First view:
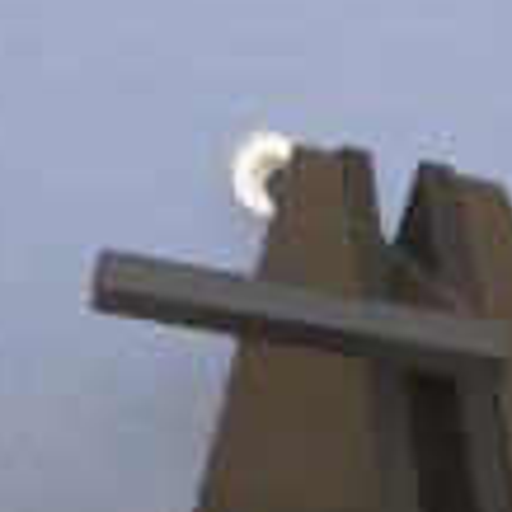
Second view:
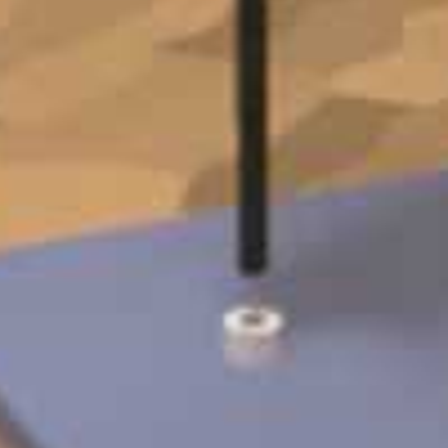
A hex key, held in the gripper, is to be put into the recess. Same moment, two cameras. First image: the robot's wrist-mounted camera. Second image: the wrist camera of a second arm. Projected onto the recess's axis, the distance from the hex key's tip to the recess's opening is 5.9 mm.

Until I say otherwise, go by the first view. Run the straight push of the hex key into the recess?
Yes. It's lined up and straight, so guide it straight in.
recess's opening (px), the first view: (271, 175)
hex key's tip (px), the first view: (282, 185)
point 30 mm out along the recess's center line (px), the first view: (340, 234)
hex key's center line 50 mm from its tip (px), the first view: (424, 305)
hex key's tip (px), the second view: (252, 272)
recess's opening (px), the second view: (252, 320)
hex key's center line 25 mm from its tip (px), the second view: (252, 47)
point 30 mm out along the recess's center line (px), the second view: (252, 56)
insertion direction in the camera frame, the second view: [0.01, 0.80, 0.60]
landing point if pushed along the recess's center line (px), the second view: (252, 320)
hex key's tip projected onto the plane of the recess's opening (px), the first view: (271, 175)
